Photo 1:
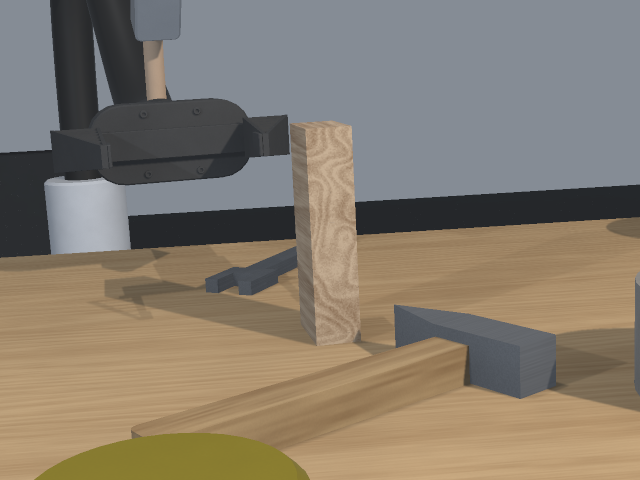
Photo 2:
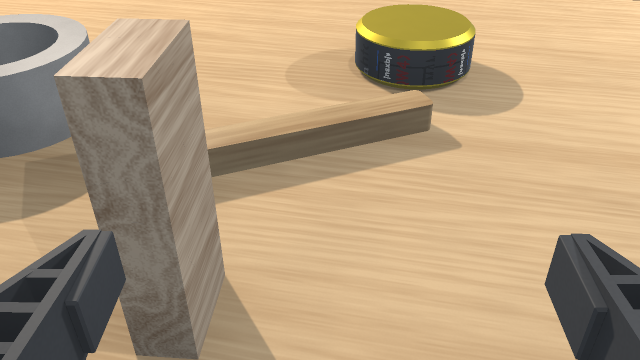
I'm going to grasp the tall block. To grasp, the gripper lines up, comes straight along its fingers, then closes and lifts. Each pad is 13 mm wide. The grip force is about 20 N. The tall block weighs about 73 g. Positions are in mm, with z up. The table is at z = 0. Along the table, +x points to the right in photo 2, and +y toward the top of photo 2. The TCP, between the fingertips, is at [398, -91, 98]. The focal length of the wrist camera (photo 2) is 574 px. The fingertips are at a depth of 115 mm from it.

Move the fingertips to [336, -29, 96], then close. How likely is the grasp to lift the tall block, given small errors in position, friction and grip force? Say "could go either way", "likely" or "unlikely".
likely

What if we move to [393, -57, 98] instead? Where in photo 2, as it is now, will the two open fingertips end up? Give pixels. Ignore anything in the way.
[138, 164] and [484, 166]

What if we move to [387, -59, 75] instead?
[131, 237] and [451, 240]

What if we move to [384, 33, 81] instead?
[183, 75] and [401, 76]

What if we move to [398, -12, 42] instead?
[212, 223] and [446, 225]
